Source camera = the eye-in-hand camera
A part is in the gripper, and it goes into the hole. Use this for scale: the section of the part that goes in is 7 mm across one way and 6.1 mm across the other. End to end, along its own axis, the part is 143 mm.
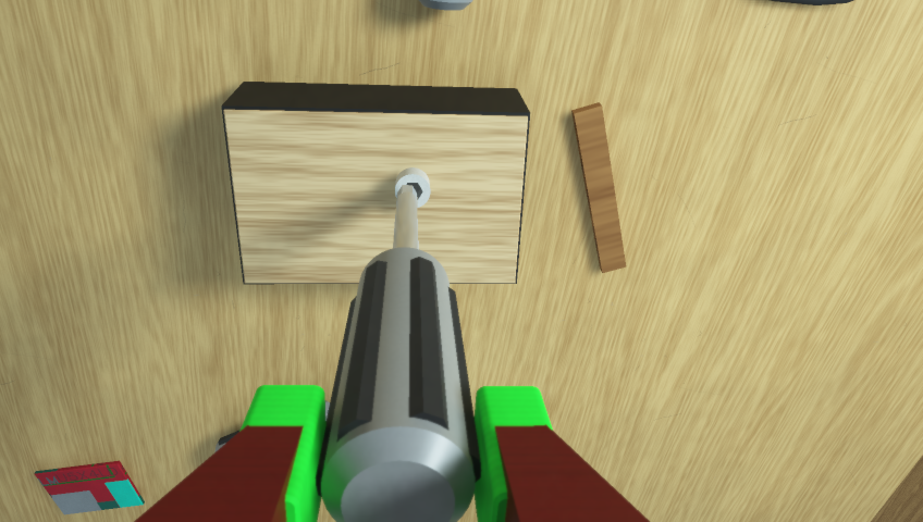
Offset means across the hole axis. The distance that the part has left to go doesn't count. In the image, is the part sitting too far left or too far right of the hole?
Left
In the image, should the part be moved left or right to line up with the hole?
Right
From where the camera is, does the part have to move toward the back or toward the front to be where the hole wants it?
back
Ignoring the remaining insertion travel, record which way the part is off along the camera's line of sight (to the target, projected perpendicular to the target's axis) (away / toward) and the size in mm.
Toward, 1 mm
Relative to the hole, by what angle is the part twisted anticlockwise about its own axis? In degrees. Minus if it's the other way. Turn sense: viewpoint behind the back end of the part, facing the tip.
-1
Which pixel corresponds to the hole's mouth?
[412, 191]
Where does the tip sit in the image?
[407, 193]
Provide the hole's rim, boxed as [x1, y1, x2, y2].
[402, 182, 422, 200]
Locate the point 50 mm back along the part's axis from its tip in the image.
[405, 245]
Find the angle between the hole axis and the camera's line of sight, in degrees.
17°
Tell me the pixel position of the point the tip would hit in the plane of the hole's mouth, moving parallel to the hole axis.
[407, 189]
